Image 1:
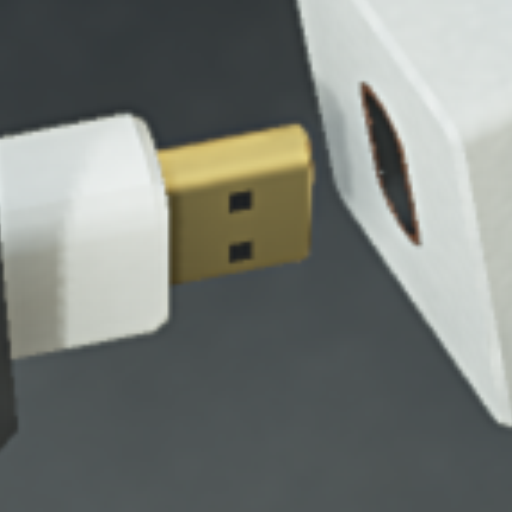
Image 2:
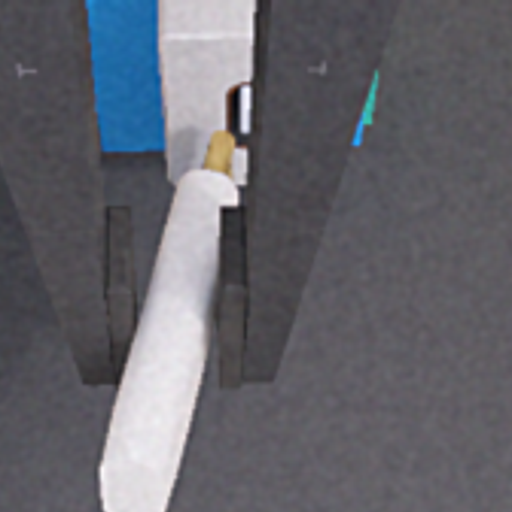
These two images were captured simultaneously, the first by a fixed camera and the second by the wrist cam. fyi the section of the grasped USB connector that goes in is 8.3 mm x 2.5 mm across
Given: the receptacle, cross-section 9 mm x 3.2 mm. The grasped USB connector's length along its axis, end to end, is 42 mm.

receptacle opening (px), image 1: (390, 164)
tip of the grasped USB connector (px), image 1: (306, 191)
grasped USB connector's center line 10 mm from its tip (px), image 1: (87, 233)
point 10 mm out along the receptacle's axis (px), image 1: (191, 263)
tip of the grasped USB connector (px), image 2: (221, 160)
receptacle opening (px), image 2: (245, 116)
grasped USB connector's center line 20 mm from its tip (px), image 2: (181, 309)
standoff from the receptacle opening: 3.3 mm
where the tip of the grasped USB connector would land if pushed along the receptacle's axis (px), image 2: (221, 133)
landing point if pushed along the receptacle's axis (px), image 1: (370, 159)
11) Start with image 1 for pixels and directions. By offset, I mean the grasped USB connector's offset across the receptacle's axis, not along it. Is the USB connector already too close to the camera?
No
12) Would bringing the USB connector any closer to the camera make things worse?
No
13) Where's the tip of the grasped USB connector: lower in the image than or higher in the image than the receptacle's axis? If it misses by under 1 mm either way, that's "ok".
ok
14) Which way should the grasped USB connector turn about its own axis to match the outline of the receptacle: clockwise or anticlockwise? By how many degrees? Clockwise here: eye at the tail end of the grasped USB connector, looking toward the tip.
1.7° anticlockwise
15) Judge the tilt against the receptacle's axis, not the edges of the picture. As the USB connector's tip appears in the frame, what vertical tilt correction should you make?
Tip tilted up
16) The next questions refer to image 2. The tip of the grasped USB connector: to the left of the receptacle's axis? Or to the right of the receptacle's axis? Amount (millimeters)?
2.6 mm left
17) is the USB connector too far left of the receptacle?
yes
